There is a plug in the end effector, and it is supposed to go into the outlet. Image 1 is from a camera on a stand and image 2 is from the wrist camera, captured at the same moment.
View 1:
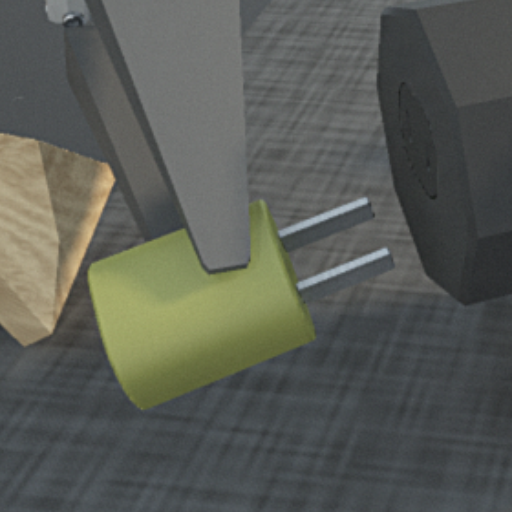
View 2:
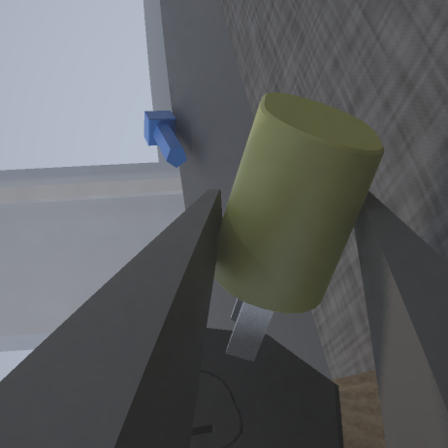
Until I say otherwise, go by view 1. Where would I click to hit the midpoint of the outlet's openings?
(417, 140)

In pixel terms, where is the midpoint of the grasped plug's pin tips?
(381, 232)

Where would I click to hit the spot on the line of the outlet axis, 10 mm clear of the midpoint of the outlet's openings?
(369, 150)

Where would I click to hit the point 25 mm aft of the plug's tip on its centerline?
(260, 280)

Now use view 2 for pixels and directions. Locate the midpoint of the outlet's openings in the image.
(190, 409)

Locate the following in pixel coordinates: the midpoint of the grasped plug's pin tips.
(241, 338)

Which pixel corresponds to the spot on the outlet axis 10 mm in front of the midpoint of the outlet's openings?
(190, 377)

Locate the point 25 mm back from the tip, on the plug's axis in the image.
(275, 246)

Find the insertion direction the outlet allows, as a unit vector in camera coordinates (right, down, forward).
[-0.10, 0.92, 0.37]

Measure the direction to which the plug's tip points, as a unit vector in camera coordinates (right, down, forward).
[-0.32, 0.89, 0.32]

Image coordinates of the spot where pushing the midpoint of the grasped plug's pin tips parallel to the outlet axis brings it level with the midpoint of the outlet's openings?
(239, 373)

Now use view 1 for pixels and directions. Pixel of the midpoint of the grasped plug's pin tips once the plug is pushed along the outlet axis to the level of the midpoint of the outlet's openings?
(434, 219)

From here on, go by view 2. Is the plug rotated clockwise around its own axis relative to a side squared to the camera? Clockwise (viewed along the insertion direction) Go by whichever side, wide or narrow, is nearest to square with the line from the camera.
No

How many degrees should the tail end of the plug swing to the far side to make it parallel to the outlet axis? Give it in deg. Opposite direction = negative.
-1

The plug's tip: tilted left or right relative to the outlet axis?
Left

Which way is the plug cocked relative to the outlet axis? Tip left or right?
Left

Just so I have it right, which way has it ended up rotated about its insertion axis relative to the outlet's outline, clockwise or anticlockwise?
Clockwise

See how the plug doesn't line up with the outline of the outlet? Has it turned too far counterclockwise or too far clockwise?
clockwise

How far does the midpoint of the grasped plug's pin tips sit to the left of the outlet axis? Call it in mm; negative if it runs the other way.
-10.7

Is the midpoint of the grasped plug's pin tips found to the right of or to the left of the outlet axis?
Right

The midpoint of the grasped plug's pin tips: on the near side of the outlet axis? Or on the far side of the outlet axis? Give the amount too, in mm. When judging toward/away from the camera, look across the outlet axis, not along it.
12.4 mm to the far side

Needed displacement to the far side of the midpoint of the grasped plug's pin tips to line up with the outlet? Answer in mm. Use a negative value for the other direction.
-12.4

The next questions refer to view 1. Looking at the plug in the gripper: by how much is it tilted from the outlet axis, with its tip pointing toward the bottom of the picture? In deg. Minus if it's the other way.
-9

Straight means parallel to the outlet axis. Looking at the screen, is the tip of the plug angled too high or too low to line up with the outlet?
Too high
